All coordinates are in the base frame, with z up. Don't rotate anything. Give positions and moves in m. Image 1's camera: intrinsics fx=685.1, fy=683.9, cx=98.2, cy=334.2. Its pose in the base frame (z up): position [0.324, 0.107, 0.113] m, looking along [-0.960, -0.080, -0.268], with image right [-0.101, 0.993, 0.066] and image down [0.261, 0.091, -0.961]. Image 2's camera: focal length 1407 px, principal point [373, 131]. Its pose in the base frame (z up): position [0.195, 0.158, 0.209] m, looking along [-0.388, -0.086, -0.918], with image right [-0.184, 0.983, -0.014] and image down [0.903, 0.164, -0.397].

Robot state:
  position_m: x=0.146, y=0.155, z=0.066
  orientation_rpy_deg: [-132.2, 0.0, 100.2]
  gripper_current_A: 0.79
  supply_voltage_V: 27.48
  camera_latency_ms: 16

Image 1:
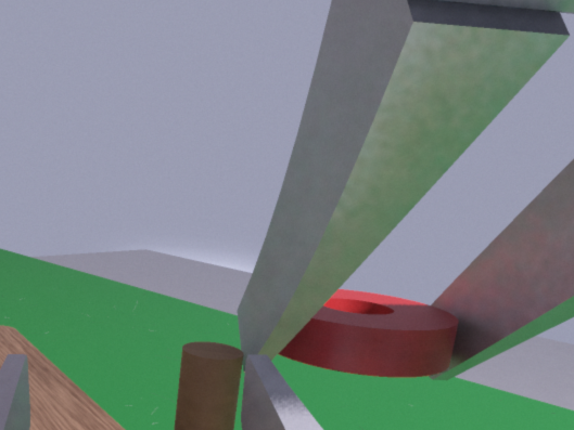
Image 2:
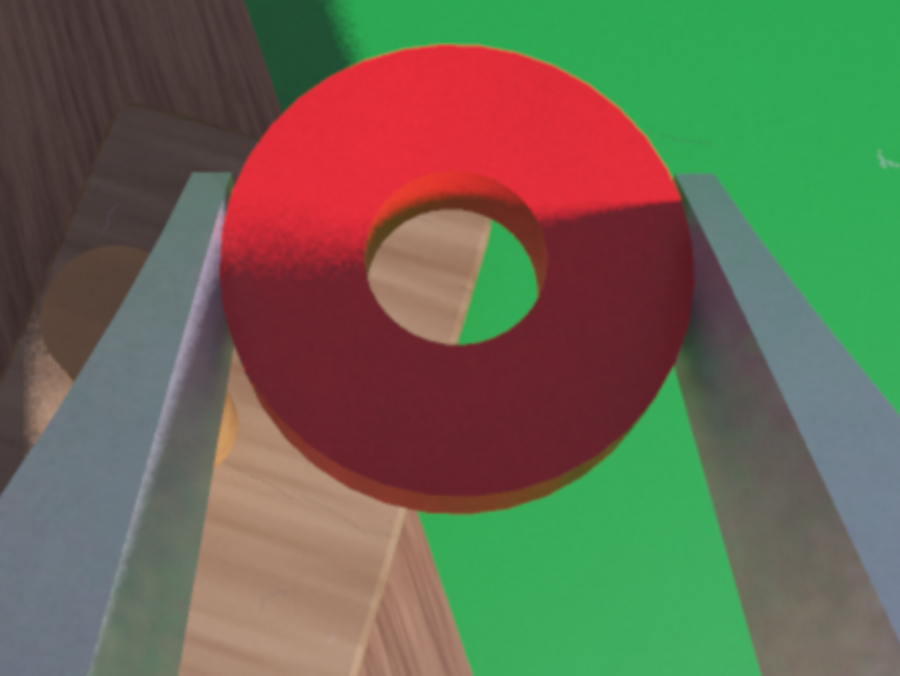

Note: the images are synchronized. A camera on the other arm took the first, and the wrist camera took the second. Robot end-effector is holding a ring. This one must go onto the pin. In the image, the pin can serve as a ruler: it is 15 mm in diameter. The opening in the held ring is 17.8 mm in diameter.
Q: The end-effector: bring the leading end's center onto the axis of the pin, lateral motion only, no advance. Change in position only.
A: x=0.009, y=-0.035, z=0.000

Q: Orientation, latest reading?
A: [-132.2, 0.0, 100.2]
